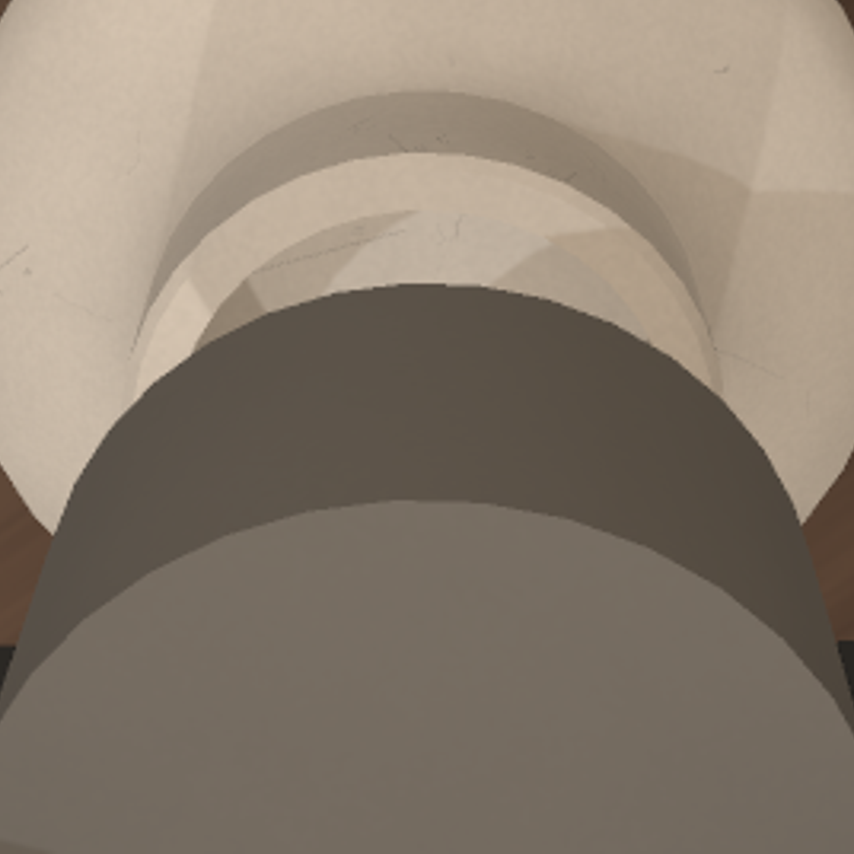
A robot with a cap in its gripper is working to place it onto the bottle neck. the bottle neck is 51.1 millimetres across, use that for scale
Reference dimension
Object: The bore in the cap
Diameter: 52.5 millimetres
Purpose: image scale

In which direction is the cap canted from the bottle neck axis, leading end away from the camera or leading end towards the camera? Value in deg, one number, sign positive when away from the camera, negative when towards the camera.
-0.1

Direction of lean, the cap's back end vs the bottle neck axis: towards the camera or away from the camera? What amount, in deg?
0.1 degrees away

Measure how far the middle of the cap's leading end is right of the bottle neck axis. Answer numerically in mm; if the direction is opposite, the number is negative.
0.5

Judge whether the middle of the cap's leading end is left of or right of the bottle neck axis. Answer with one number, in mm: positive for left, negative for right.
-0.5

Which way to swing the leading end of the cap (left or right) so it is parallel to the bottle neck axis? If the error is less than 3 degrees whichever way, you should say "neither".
neither

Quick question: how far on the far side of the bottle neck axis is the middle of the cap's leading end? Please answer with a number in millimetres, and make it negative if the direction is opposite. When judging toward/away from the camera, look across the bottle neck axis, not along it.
1.4
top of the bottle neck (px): [424, 442]
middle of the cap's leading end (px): [430, 637]
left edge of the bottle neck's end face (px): [131, 443]
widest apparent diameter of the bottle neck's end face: 584 px
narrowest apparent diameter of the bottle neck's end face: 522 px
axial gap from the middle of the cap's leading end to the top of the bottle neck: 26.1 mm
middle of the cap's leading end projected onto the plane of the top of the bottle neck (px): [429, 457]
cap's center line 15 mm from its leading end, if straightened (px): [430, 770]
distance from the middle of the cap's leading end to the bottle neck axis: 1.5 mm
